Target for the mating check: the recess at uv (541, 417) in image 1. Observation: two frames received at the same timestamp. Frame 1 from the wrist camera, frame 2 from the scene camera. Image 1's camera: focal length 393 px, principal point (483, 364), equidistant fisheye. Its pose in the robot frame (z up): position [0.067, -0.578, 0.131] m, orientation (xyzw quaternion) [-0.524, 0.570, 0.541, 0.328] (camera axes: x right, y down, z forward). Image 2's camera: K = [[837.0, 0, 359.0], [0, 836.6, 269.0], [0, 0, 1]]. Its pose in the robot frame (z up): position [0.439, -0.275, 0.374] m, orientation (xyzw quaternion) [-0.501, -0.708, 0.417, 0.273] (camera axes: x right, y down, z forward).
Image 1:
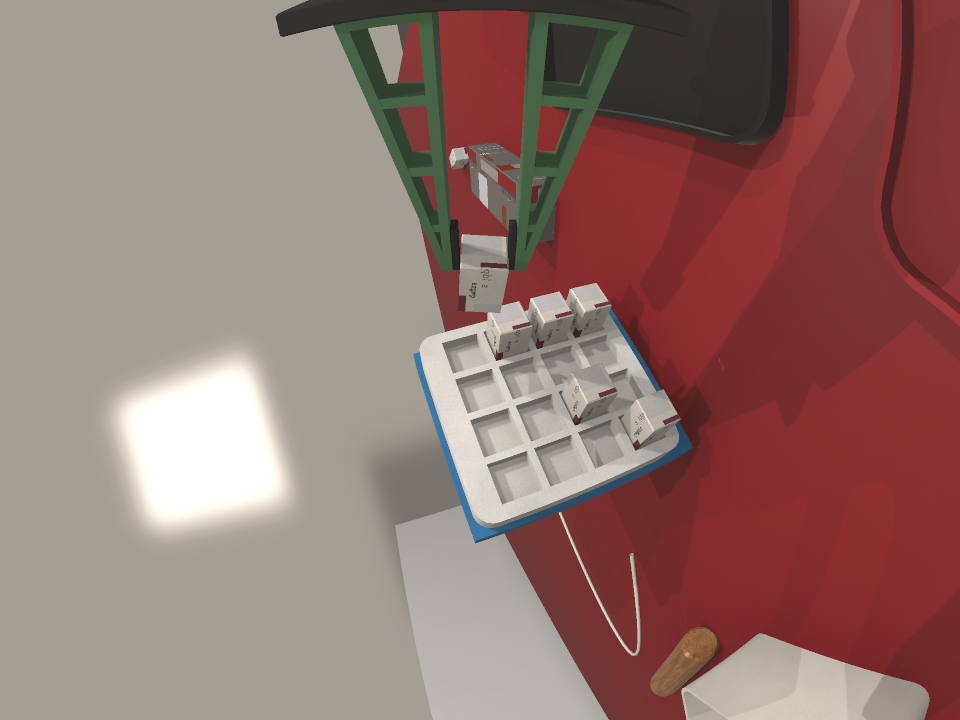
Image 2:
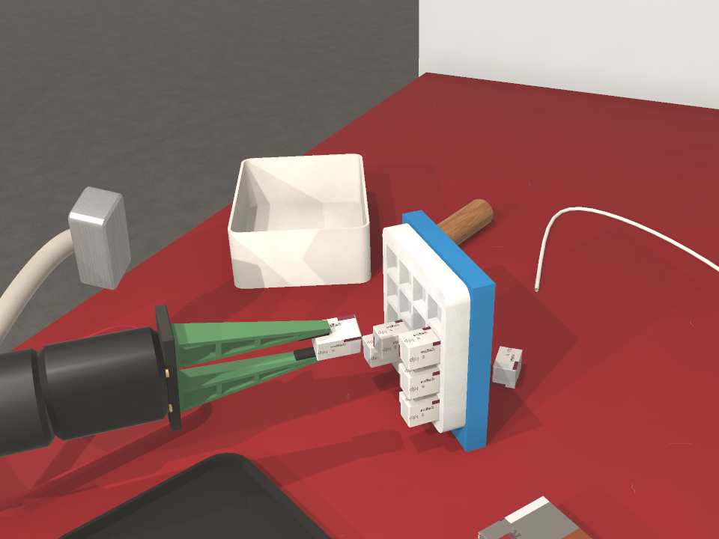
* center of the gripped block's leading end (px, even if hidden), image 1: (479, 295)
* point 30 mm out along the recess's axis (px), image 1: (554, 386)
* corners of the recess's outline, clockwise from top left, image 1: (515, 405), (551, 393), (568, 428), (531, 441)
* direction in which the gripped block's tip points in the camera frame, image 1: [-0.08, 0.44, 0.89]
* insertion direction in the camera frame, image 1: [-0.03, 0.52, 0.85]
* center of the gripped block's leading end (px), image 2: (357, 333)
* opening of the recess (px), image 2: (405, 308)
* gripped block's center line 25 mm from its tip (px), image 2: (316, 341)
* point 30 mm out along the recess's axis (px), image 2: (362, 318)
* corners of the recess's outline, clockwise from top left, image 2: (399, 288), (411, 303), (411, 327), (399, 312)
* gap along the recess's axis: 47 mm
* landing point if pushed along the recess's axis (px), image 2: (430, 316)
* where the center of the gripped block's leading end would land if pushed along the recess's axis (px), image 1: (477, 358)
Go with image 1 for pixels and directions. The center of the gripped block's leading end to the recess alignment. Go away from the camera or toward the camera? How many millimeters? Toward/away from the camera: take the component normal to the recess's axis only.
toward, 25 mm
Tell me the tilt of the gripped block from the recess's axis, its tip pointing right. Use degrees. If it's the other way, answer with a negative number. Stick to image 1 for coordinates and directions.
-4
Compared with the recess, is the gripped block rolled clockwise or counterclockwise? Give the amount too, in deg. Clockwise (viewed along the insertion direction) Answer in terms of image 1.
clockwise, 20°
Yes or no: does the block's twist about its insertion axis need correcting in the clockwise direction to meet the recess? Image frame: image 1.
No
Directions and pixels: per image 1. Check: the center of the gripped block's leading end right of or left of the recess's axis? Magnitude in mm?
left, 35 mm
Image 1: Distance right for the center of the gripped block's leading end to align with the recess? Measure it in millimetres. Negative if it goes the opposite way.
+35
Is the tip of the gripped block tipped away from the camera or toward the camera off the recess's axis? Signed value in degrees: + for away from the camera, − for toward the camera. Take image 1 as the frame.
+4
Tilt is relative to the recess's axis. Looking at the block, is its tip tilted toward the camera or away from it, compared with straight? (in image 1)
away
